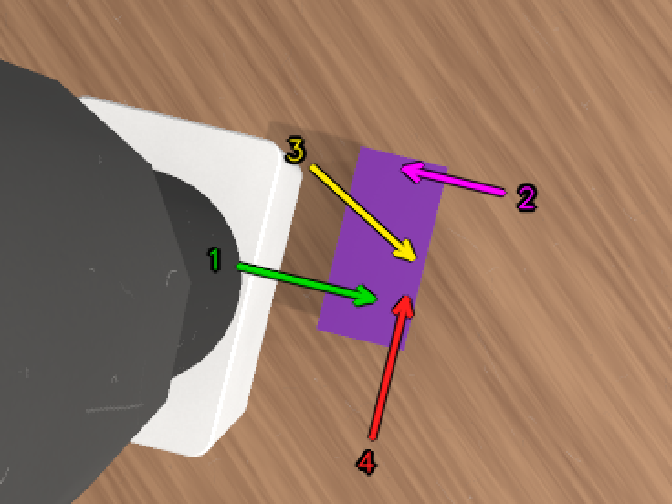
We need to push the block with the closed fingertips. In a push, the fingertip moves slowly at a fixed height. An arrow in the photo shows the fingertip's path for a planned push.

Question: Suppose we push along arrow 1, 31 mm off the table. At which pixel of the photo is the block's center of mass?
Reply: (383, 248)

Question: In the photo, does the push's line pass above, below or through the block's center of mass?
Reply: Below it

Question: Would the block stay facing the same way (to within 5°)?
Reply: No
